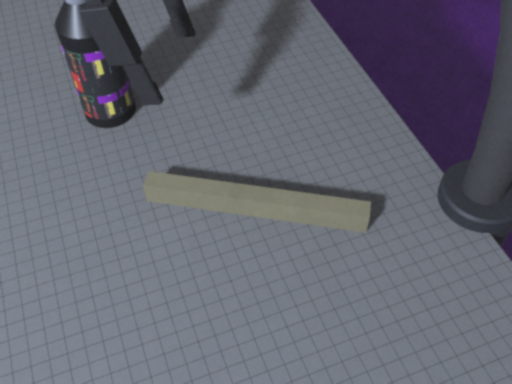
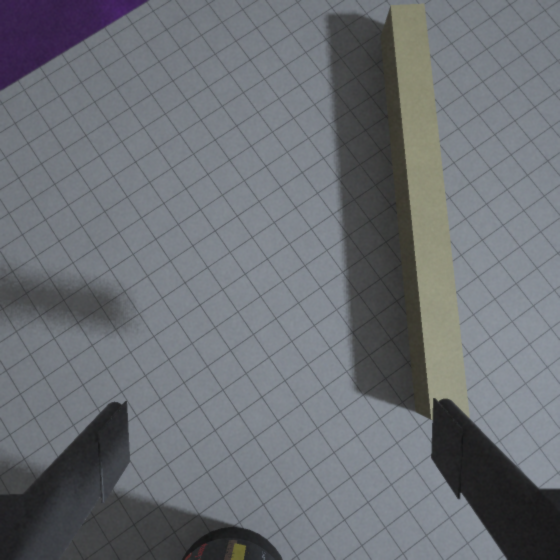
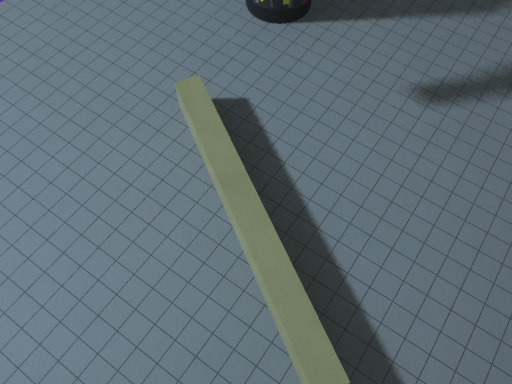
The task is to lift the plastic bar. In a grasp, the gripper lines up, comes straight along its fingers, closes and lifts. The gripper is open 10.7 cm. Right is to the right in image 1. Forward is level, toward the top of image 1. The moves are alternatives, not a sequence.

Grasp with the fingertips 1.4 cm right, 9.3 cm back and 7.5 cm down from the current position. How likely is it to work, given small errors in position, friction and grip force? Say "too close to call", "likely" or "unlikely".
unlikely

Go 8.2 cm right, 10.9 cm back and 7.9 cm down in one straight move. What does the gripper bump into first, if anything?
Nothing

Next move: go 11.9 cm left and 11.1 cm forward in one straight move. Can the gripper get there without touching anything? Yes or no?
No

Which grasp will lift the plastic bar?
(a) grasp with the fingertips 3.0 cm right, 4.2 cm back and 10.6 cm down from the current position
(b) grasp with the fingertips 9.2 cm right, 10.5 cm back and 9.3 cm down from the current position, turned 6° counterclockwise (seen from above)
(b)

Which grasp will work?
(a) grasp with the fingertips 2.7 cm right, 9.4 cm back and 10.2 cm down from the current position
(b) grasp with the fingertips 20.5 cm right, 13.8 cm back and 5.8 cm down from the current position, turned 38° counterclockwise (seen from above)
(a)

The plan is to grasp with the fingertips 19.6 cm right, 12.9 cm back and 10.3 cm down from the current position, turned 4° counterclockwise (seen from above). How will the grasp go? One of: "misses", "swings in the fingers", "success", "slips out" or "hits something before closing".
success

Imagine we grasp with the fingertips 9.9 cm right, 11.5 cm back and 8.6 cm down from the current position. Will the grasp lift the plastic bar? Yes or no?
Yes

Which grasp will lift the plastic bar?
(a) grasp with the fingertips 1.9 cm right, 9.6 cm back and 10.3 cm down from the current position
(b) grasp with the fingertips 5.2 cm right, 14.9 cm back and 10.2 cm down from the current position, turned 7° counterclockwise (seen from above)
(a)

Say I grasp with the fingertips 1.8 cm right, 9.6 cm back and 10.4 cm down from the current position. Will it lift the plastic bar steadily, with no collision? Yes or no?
Yes
